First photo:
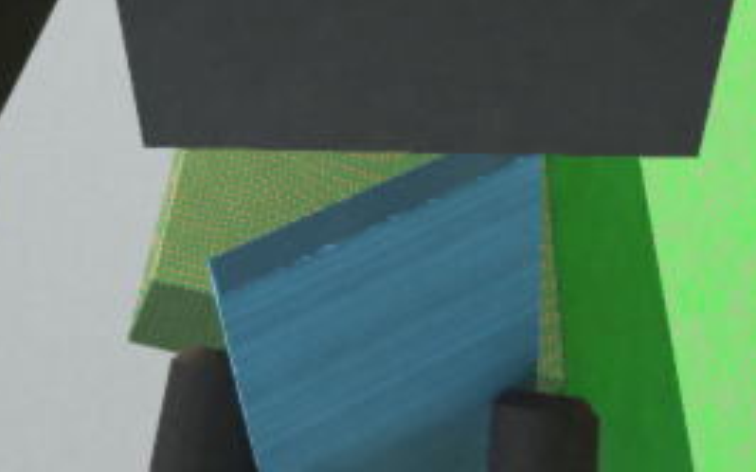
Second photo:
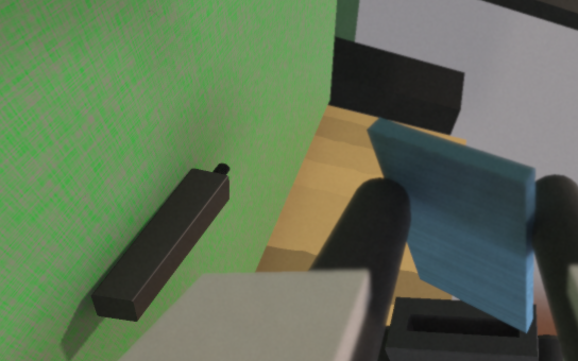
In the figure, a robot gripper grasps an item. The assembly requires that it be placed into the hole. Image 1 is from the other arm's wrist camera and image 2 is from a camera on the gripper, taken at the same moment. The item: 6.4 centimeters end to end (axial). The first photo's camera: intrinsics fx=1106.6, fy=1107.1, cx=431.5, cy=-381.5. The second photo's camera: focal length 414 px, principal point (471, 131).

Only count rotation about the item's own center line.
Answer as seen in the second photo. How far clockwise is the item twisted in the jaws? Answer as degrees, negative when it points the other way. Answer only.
+30
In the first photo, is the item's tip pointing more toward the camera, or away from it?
toward
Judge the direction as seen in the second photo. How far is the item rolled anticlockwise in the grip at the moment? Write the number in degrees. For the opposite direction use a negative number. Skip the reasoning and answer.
-30
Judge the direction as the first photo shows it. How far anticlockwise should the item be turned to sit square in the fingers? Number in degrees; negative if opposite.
-30
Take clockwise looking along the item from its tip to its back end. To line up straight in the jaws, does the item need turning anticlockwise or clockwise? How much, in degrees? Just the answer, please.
clockwise, 30°
